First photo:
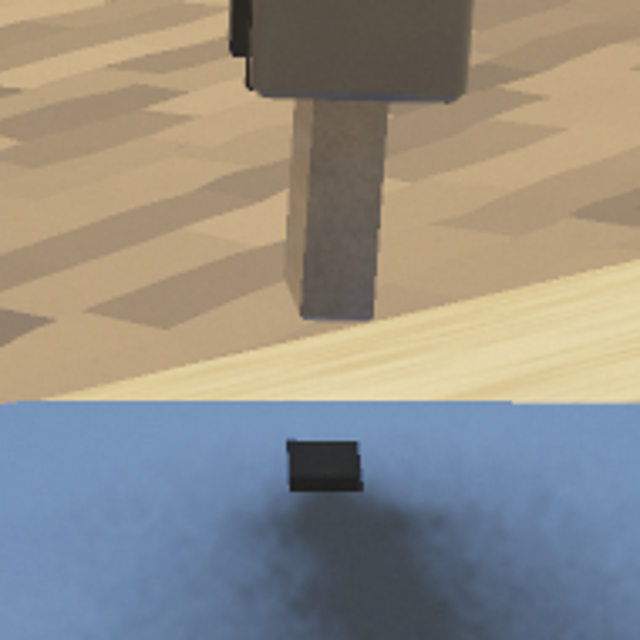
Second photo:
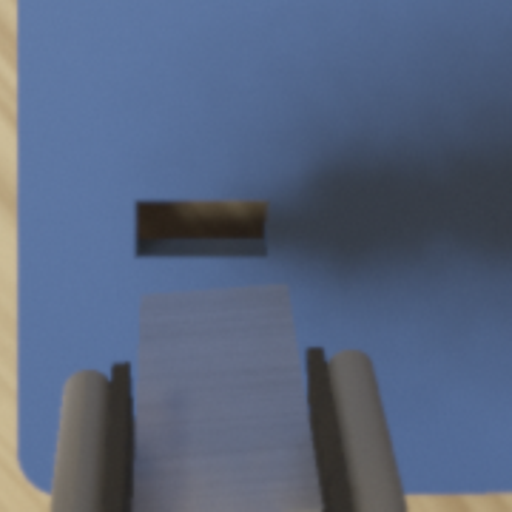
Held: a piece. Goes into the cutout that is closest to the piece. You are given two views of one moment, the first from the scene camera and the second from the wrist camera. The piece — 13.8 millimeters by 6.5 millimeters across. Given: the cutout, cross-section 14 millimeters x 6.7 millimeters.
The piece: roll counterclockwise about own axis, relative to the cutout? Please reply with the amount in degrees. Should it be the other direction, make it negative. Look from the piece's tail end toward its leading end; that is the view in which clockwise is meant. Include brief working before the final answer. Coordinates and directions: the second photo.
Across its leading end, its midline runs from [147, 322] to [283, 312]
Matched to the cutout, that would run from [147, 317] to [283, 318]
So it's rolled about 5° counterclockwise
=> 5
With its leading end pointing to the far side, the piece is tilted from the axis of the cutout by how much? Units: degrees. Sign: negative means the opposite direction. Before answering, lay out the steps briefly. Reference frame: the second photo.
Leading end at [215, 317]
20 mm back along its center line: [223, 450]
If it were straight, that would be at [226, 462]
The difference has a component of 11.4 px to the near side
At about 10.5 px/mm, that's 11.4 / 10.5 = 1.1 mm
Its tail end leans asin(1.1 / 20) = 3° that way, so its leading end points to the far side
=> 3
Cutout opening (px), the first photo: [324, 465]
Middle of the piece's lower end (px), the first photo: [326, 301]
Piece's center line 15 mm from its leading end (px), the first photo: [337, 139]
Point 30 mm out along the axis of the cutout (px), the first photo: [328, 148]
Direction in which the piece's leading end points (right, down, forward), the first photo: [-0.03, 0.96, 0.29]
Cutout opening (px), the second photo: [201, 229]
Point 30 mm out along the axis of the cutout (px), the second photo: [213, 414]
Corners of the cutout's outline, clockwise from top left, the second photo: [135, 200], [269, 200], [266, 257], [134, 257]
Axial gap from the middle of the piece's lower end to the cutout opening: 16.0 mm
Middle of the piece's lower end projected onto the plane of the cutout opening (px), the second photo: [209, 228]
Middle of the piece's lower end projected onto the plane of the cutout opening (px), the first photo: [324, 468]
